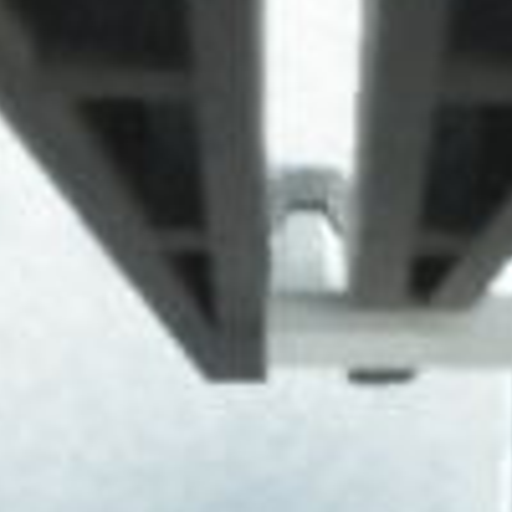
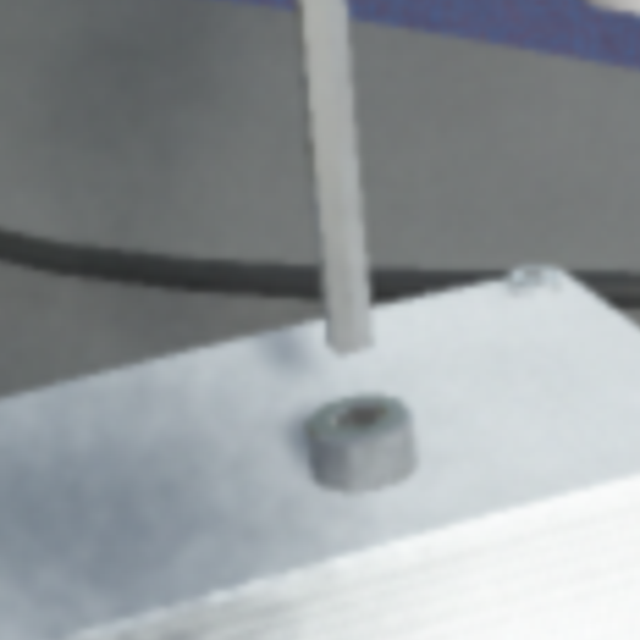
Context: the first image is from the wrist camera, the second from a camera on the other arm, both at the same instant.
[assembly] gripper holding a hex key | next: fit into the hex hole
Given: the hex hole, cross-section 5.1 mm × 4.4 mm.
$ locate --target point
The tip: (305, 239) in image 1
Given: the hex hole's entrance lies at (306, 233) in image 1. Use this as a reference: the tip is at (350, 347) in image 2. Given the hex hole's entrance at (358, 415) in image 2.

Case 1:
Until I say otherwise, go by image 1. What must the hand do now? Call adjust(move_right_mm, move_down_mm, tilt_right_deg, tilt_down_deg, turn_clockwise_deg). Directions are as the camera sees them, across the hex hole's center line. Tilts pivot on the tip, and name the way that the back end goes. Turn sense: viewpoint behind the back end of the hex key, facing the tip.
adjust(0.1, 0.0, 0, 0, 0)
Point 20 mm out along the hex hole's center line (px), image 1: (307, 254)
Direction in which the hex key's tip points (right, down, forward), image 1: [0.00, -0.21, 0.98]
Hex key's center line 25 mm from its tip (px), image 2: (325, 65)
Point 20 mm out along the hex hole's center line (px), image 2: (336, 198)
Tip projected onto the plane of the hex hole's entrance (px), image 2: (358, 415)
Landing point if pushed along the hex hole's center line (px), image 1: (305, 233)
